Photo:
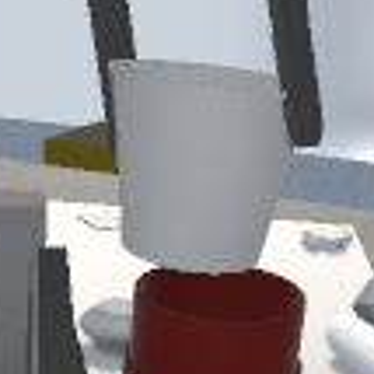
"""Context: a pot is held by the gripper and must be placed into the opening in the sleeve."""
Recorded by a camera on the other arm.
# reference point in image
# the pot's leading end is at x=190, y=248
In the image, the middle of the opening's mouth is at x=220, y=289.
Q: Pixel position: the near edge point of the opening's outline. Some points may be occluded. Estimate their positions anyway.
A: x=219, y=320
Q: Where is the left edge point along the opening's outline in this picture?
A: x=140, y=282
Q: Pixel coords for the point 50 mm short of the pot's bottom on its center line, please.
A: x=208, y=107
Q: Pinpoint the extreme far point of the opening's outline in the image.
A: x=221, y=263
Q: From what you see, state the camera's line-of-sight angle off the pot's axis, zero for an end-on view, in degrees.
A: 72°
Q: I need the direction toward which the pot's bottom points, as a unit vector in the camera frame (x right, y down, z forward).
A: [-0.07, 0.96, 0.27]
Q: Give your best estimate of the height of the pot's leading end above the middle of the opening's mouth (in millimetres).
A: 11.3 mm
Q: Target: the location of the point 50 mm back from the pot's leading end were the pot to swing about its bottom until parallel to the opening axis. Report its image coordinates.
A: x=199, y=107
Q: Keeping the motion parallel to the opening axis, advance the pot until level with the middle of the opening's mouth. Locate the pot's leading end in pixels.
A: x=187, y=278
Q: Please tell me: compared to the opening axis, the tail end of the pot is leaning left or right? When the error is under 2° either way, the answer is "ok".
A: right
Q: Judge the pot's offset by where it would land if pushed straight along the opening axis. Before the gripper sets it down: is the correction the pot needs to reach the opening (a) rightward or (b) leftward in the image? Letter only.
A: a
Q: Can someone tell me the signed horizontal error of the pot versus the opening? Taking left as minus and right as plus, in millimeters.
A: -12.0 mm
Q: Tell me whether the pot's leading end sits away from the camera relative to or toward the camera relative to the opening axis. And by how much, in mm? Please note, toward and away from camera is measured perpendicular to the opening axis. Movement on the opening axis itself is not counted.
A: Unclear from this view: probably between 2.0 mm toward and 12.0 mm away. I'd look again from closer, or from another side.
